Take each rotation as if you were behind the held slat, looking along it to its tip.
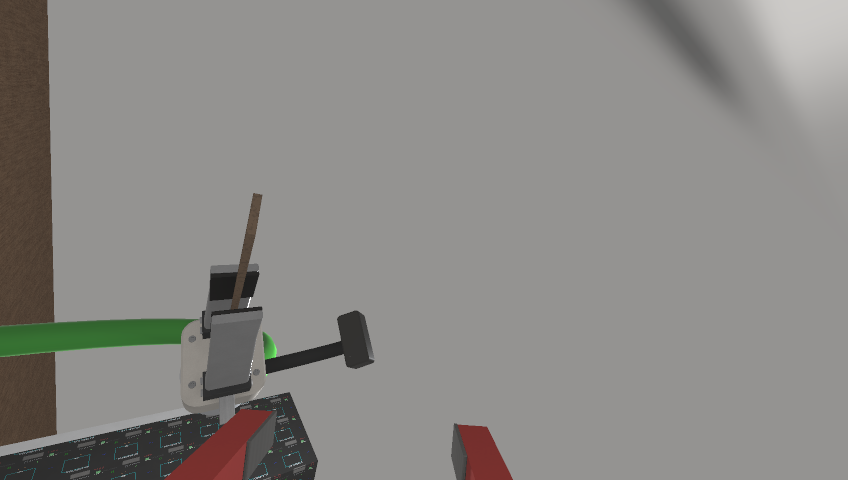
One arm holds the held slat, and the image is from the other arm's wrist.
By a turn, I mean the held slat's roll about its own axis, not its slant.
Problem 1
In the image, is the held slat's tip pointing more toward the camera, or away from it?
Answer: Toward
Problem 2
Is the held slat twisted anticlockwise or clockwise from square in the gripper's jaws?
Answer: Anticlockwise
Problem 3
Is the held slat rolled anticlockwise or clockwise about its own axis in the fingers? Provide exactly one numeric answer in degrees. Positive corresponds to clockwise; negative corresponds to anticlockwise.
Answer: -11
